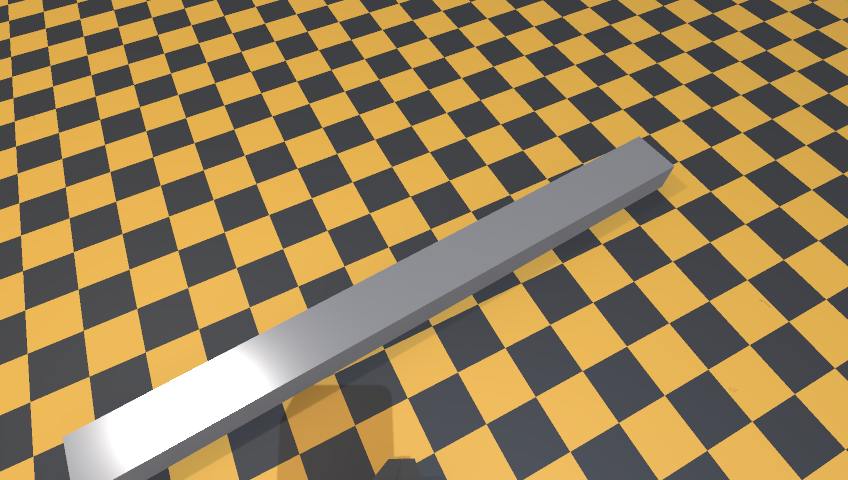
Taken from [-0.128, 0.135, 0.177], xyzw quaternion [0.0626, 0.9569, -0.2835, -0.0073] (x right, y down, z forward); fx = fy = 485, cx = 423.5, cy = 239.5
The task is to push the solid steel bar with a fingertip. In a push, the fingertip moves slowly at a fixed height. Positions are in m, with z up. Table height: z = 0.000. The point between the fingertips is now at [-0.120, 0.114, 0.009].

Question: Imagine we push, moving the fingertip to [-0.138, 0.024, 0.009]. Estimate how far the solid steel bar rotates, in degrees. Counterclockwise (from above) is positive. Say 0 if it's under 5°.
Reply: 0
